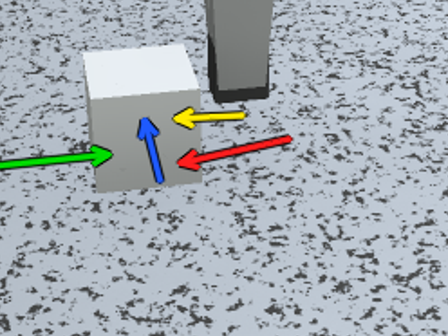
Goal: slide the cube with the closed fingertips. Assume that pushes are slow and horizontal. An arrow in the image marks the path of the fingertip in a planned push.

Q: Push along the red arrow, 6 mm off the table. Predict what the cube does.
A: It slides, and turns clockwise by about 15° (seen from above).
